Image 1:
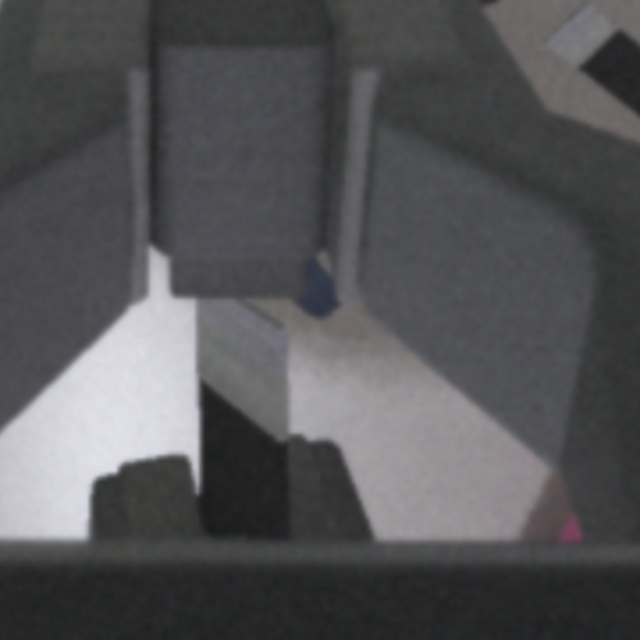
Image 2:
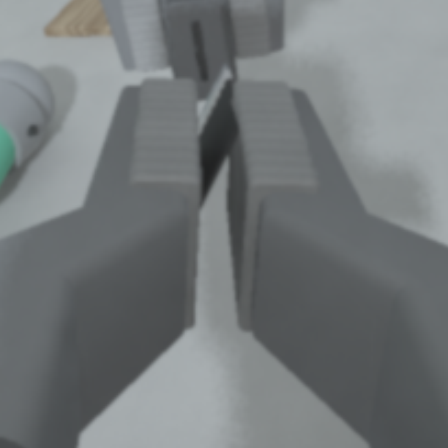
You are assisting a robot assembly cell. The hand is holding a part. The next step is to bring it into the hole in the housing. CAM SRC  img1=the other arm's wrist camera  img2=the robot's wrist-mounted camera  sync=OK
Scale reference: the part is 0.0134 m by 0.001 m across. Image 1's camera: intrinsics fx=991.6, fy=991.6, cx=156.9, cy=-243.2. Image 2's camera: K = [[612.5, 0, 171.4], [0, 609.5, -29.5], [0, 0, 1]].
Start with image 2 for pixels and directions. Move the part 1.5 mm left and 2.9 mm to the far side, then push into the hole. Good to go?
No. That move goes the wrong way. Tilt the part's tail end 16.3° to the far side, pivoting on its leading end. Twist it 34.0° counterclockwise, as seen from its tail end. Shift the part 1.5 mm left and 2.9 mm to the near side. Then guide it straight in.
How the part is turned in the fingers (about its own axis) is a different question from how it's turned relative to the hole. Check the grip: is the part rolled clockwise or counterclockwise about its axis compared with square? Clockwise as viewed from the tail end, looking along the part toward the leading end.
clockwise
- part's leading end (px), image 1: (238, 299)
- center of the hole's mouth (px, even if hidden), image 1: (228, 206)
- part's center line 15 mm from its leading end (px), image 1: (241, 458)
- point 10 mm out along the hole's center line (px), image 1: (227, 298)
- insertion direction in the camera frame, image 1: [-0.01, -0.97, -0.22]
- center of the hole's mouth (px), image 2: (200, 52)
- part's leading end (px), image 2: (211, 97)
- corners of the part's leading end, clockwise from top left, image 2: (224, 64), (229, 66), (198, 129), (193, 126)
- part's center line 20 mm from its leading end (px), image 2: (213, 130)
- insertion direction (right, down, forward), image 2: [0.02, -0.33, 0.94]
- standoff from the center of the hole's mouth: 12.8 mm
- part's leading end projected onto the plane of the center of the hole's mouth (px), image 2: (208, 64)
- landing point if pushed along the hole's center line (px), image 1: (240, 185)
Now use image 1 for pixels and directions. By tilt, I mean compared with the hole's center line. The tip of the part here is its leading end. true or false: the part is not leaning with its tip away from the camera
false
